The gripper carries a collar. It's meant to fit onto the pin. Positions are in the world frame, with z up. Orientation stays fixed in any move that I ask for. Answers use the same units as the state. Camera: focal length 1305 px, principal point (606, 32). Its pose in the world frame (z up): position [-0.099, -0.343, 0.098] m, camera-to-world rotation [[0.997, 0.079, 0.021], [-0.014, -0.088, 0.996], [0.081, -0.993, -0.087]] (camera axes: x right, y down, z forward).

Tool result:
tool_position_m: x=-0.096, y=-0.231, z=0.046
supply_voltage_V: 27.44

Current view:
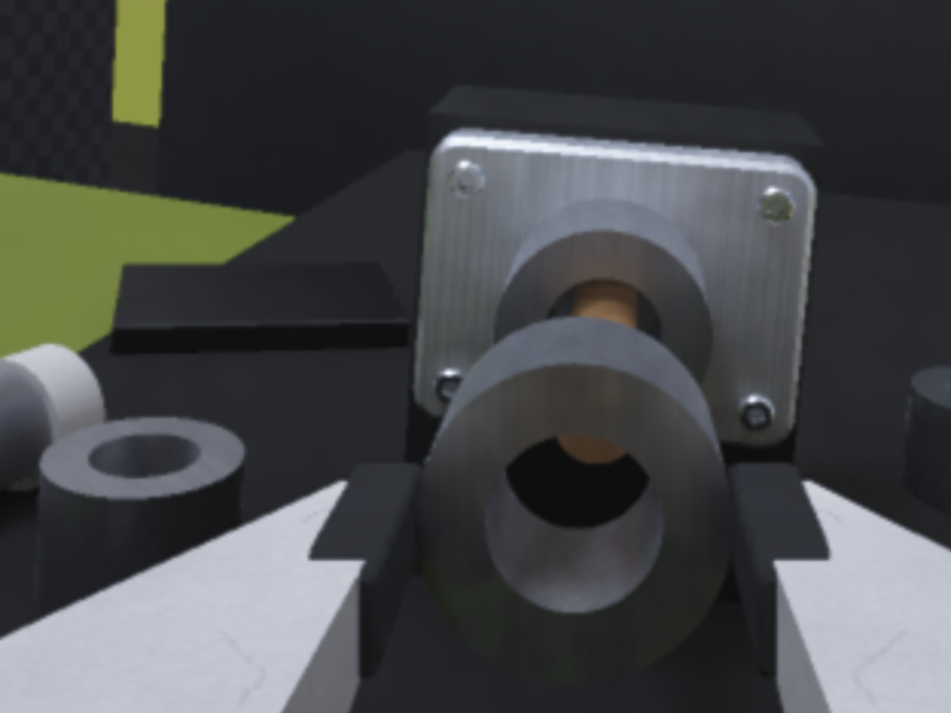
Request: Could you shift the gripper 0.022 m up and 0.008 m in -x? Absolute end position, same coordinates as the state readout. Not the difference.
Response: x=-0.104, y=-0.231, z=0.068
